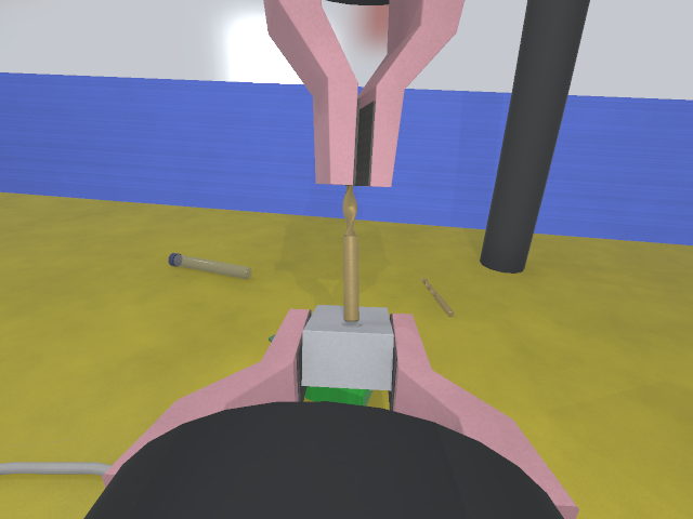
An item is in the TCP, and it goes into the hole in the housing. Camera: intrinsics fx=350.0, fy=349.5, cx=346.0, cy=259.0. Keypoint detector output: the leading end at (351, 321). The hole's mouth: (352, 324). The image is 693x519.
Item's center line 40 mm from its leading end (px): (349, 200)
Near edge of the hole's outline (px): (352, 327)
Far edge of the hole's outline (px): (352, 321)
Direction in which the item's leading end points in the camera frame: [0.01, 1.00, -0.07]
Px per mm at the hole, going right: 3.1
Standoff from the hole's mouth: 1 mm
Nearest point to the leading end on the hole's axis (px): (352, 322)
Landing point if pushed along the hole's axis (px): (351, 322)
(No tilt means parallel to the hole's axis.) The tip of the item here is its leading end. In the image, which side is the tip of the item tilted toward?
Right
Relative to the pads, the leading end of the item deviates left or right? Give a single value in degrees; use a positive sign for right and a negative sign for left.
-1
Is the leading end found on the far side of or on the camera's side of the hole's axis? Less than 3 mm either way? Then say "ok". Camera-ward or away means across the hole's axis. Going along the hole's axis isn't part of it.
ok
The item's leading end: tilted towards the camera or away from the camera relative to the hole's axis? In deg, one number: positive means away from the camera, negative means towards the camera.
-11
